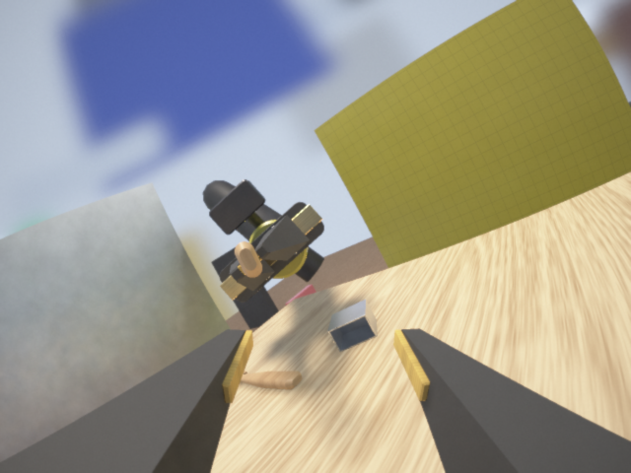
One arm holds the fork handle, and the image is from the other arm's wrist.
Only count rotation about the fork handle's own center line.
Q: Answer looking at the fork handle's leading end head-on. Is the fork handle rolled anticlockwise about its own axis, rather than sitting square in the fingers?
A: No
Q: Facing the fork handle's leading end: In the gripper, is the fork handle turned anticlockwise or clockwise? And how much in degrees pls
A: 15.6° clockwise
